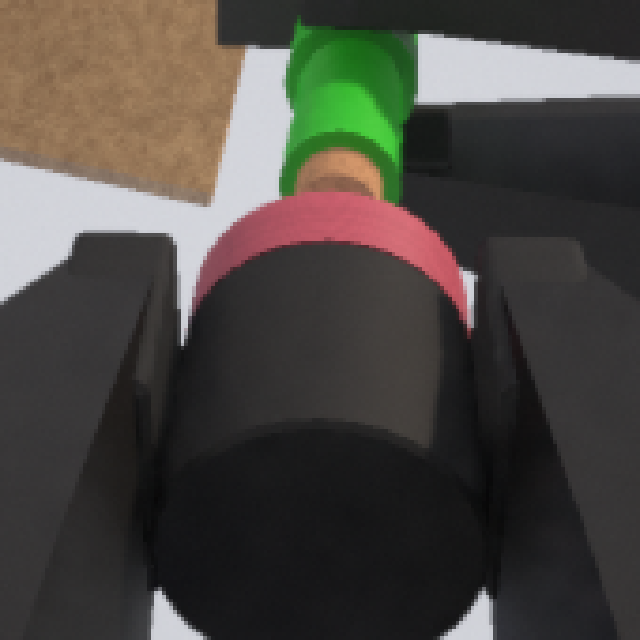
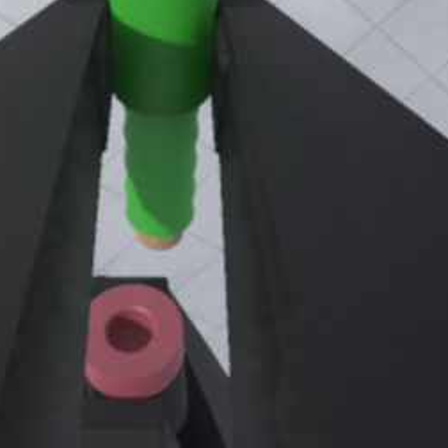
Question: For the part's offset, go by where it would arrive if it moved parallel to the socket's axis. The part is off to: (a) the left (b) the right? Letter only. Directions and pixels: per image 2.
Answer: b
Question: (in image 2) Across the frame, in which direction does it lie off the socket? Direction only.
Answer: right
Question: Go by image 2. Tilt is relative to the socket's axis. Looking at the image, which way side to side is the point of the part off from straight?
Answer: Left
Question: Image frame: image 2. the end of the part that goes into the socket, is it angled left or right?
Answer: left
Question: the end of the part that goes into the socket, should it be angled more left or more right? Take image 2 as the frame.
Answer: right
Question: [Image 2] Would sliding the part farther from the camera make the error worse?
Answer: No
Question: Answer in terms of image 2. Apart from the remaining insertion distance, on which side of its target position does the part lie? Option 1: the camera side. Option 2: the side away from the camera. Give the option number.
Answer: 1
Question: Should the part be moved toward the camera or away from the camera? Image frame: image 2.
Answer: away from the camera
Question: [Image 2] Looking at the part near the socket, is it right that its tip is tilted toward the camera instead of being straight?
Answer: No
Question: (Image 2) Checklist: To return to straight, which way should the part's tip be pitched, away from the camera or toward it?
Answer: The tip should be pitched 2° toward the camera.
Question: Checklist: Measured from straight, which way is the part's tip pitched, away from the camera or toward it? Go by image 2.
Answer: The tip is pitched 2° away from the camera.
